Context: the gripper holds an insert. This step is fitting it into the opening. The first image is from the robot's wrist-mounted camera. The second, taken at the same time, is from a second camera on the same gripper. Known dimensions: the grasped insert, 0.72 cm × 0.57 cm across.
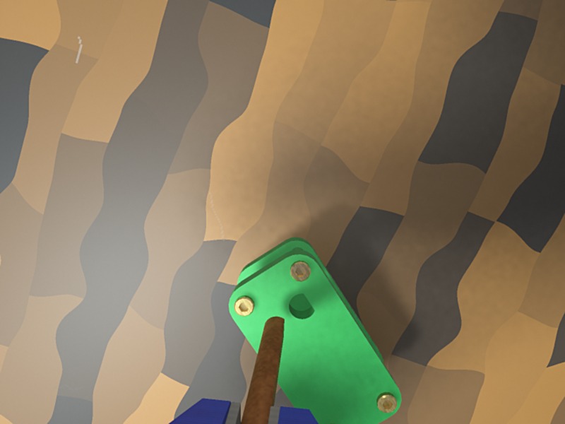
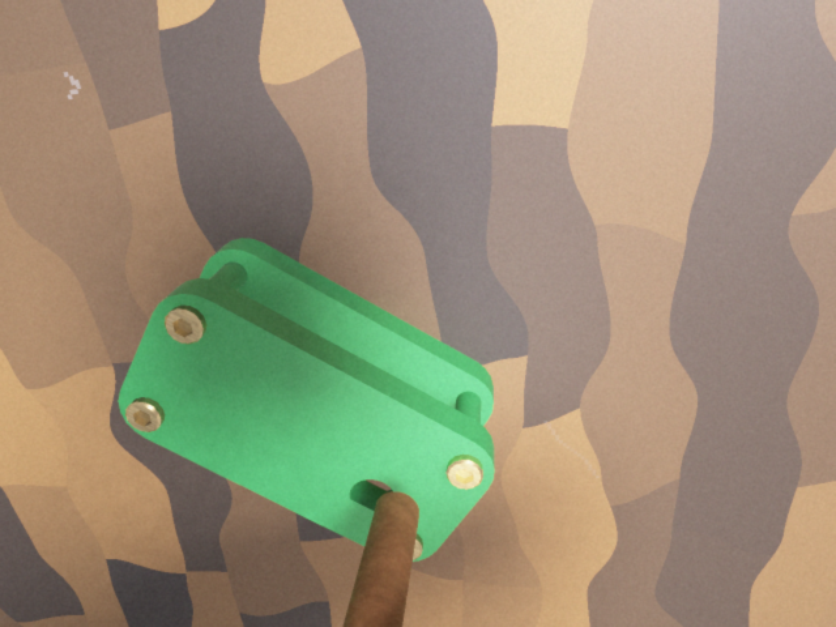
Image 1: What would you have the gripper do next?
Tilt the insert's rear end 5° right and 8° to the near side, pivoting on its tip. Turn it 35° counterclockwise, as seen from its rear end. Move the insert 8 mm right and 2 mm to the near side. Then guide it straight in.
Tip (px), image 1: (277, 327)
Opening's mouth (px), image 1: (302, 306)
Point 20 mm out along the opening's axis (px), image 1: (306, 337)
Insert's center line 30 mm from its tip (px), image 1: (261, 414)
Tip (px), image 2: (396, 511)
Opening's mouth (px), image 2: (372, 497)
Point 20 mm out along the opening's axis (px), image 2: (350, 592)
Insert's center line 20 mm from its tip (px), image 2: (377, 601)
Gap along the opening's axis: 9 mm
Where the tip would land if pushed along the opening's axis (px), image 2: (403, 474)
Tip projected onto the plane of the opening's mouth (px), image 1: (277, 314)
